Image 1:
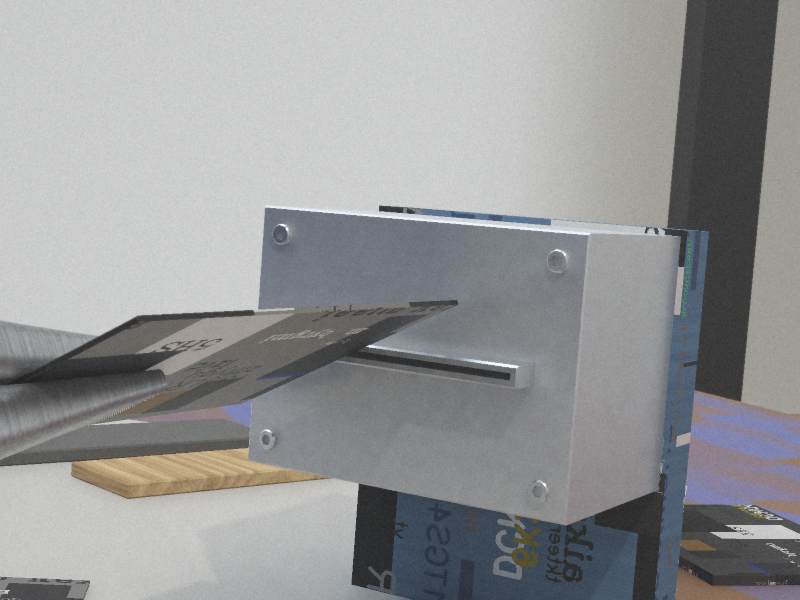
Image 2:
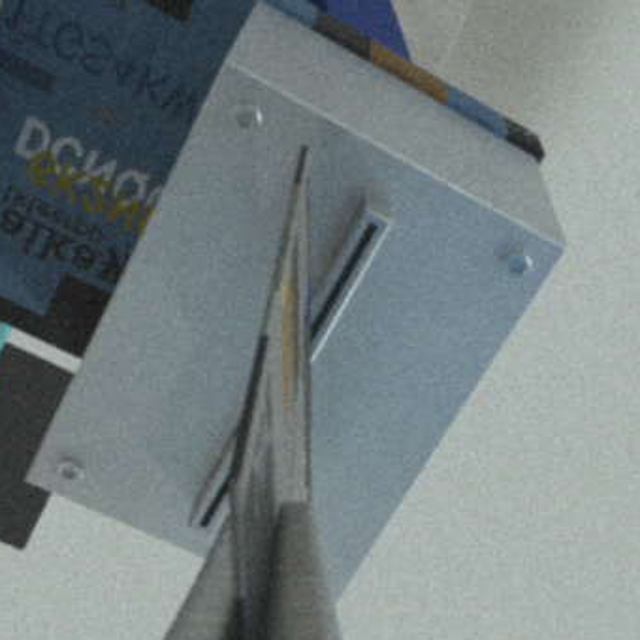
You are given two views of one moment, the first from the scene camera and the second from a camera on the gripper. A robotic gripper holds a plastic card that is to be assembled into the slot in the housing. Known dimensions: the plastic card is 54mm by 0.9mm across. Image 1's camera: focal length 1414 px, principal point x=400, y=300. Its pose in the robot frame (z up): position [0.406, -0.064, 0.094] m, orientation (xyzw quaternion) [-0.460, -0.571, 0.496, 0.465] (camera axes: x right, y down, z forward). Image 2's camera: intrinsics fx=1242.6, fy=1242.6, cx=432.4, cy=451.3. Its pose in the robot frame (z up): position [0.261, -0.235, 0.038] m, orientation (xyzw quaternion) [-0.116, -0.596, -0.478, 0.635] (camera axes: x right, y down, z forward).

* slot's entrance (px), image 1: x=381, y=358
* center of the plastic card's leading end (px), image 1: x=344, y=354
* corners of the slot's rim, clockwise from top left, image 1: x=270, y=338, x=505, y=372, x=504, y=379, x=270, y=345
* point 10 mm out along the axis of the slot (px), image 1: x=352, y=361
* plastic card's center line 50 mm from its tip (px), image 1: x=173, y=371
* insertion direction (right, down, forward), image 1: [0.52, -0.03, 0.85]
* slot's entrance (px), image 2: x=282, y=385
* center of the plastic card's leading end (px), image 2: x=307, y=338
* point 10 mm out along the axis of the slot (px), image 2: x=277, y=417
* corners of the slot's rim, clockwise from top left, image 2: x=366, y=227, x=375, y=232, x=209, y=523, x=201, y=520
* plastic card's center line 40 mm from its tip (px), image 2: x=287, y=482
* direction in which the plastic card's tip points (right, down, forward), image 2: [-0.03, -0.48, 0.88]
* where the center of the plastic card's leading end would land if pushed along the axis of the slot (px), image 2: x=307, y=337
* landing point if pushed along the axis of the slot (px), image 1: x=345, y=354
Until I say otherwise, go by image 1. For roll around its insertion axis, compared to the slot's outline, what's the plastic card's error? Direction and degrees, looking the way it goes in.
Counterclockwise 28°
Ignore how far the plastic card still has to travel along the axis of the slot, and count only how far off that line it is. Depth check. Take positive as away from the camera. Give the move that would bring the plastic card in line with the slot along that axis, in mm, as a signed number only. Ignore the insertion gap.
-8.1
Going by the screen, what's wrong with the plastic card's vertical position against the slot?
It's high
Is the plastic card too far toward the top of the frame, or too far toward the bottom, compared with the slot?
Too far toward the top
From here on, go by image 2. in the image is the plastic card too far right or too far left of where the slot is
too far right
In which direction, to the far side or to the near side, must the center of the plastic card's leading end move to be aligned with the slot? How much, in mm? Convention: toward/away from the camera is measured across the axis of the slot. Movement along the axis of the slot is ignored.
far side, 7.9 mm
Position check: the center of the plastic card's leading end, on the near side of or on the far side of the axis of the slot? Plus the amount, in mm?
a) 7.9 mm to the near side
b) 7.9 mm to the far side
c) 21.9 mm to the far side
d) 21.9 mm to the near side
a
